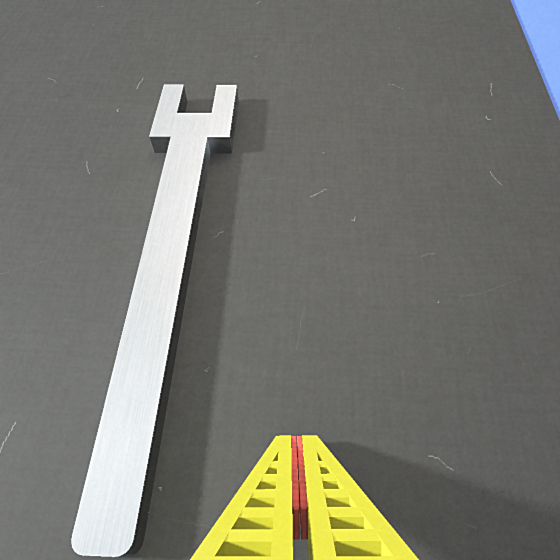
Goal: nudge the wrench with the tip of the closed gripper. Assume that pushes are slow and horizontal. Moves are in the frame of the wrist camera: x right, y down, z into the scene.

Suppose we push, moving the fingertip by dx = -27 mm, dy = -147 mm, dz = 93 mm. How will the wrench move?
It slides along with almost no turn.
